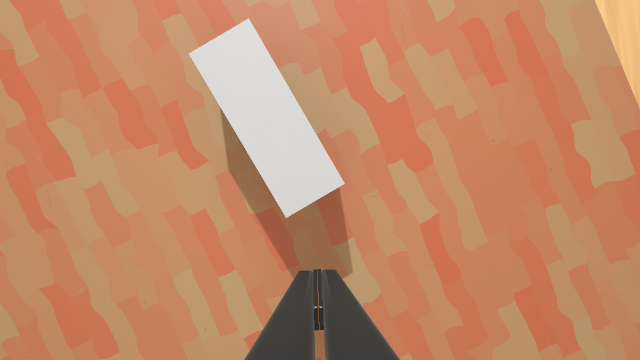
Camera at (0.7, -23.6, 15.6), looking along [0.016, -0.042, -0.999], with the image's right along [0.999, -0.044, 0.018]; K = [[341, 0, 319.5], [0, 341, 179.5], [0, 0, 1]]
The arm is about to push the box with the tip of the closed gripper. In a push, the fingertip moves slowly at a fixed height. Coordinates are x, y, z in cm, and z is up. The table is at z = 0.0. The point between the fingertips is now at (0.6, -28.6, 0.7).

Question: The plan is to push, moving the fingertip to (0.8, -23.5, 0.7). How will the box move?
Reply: It slides, and turns counterclockwise by about 5° (seen from above).

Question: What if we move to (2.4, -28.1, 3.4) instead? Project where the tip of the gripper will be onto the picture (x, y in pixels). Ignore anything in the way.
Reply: (366, 285)

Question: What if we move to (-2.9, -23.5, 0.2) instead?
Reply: (233, 167)

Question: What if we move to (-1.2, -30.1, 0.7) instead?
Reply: (278, 313)
